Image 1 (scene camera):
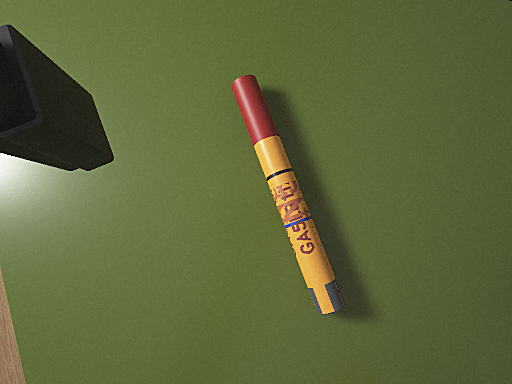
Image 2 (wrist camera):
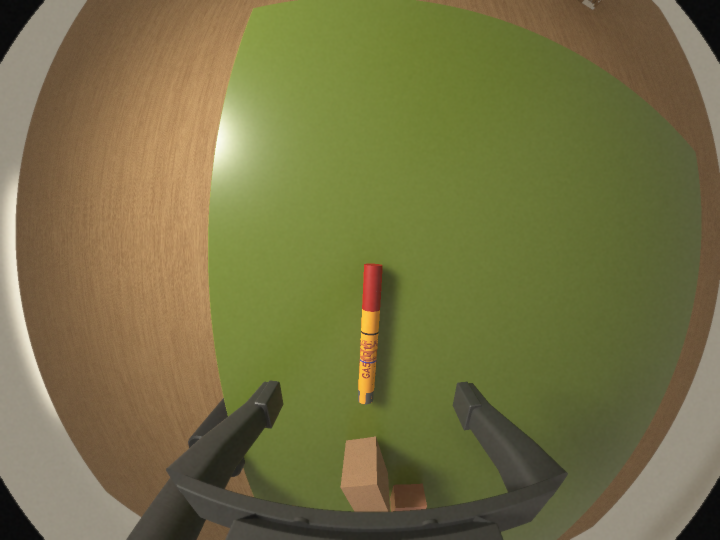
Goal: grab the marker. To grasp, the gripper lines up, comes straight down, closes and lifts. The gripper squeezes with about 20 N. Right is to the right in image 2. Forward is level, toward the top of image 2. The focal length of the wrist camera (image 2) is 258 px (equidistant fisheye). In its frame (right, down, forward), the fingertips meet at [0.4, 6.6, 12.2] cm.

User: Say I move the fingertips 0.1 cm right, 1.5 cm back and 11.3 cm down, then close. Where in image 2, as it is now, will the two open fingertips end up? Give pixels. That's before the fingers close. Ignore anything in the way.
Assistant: [321, 338] and [418, 338]

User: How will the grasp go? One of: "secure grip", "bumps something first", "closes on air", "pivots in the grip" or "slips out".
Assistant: secure grip

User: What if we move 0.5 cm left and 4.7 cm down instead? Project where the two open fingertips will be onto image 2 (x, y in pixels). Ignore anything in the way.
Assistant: [295, 355] and [428, 356]

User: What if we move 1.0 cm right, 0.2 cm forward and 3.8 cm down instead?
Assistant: [314, 360] and [452, 358]

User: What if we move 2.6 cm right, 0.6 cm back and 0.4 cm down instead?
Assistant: [331, 402] and [492, 394]

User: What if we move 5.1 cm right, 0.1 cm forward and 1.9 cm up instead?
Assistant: [378, 420] and [548, 398]

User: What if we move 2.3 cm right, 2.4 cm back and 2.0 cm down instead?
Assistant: [331, 408] and [472, 403]

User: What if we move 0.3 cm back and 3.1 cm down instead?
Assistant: [296, 370] and [440, 371]

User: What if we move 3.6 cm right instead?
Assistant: [348, 398] and [511, 386]
